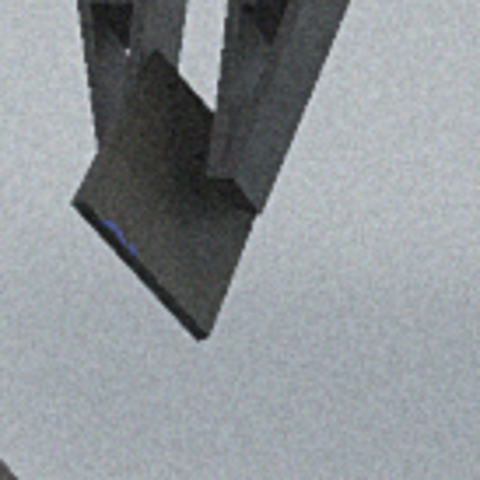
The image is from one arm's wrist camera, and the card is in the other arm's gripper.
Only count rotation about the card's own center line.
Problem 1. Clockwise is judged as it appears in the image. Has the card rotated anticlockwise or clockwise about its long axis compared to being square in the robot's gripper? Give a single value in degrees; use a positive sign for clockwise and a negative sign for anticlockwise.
-31

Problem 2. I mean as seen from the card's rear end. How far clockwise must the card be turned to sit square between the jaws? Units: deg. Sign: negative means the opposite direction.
-31

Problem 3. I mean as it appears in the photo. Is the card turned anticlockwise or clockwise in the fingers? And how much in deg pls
31° anticlockwise

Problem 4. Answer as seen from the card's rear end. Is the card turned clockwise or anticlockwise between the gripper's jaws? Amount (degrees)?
31° clockwise
